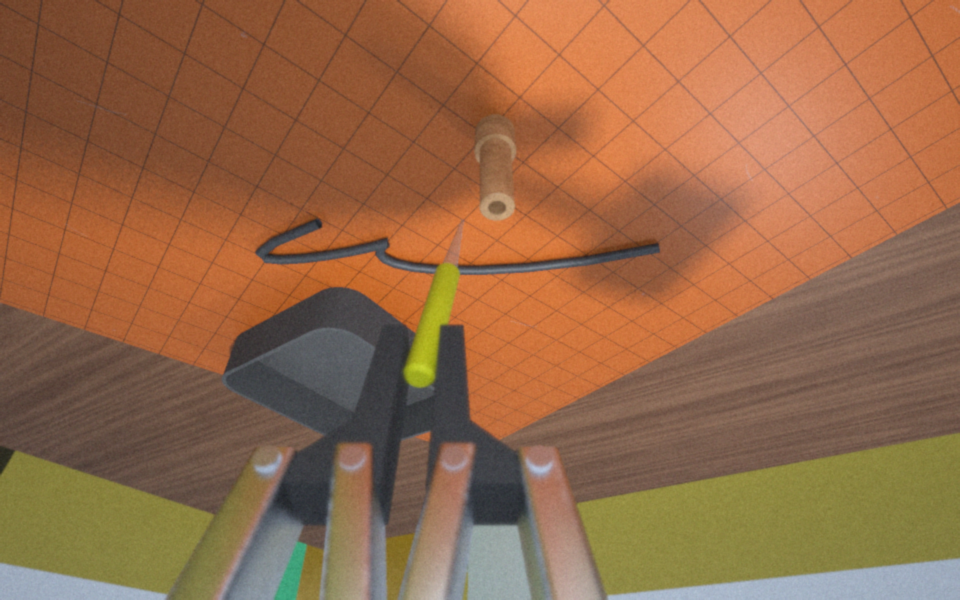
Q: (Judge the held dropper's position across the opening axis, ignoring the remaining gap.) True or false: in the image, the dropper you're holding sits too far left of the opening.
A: True

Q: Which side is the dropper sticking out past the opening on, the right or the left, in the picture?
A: left

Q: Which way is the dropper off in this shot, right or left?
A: It's off to the left.

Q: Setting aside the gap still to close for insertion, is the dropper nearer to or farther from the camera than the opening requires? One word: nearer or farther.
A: nearer

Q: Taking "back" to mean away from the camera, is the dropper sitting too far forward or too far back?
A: too far forward

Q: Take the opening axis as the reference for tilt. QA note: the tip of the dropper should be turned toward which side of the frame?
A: Left

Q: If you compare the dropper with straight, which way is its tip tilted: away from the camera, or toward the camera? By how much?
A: Away from the camera, 15 degrees

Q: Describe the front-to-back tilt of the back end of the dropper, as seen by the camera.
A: Leaning toward the camera
